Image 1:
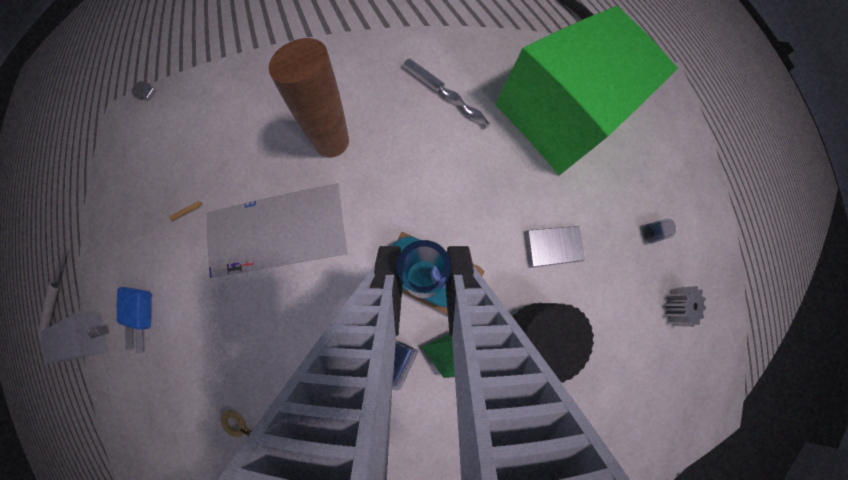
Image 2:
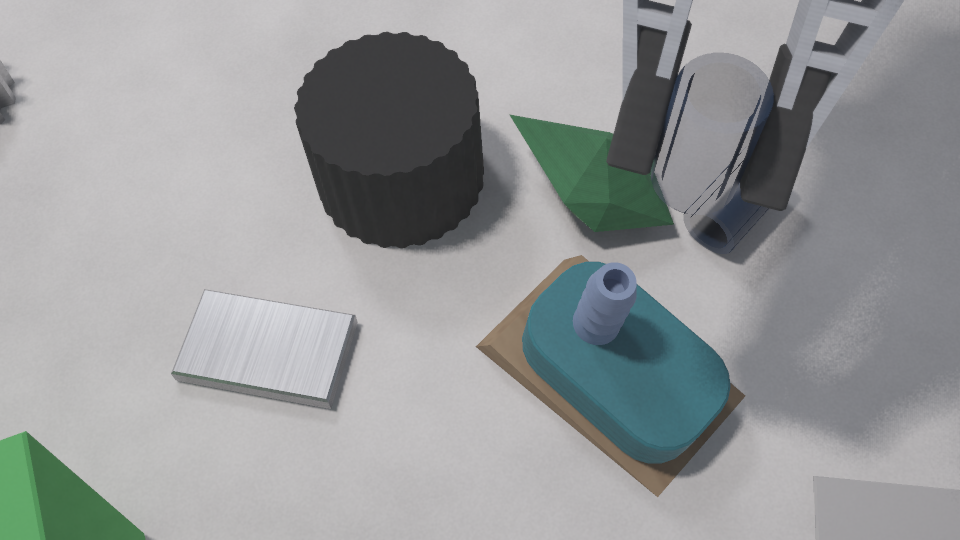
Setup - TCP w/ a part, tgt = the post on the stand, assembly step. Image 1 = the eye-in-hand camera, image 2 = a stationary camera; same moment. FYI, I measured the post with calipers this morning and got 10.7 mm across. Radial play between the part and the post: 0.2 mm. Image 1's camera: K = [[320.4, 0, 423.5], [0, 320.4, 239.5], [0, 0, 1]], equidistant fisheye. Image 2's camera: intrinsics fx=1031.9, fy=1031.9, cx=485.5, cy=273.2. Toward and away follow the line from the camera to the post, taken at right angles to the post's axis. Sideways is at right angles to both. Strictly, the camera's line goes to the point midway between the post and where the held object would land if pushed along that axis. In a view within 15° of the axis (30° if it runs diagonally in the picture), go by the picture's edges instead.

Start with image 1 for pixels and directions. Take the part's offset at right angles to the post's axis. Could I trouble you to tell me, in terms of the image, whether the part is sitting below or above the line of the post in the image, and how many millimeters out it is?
Below, 6.3 mm
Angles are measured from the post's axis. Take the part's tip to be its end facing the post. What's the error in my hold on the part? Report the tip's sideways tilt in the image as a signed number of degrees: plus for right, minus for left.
-4°
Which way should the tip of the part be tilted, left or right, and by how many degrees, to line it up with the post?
Right, 4 degrees
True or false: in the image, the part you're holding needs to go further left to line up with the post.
False
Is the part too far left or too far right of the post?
left
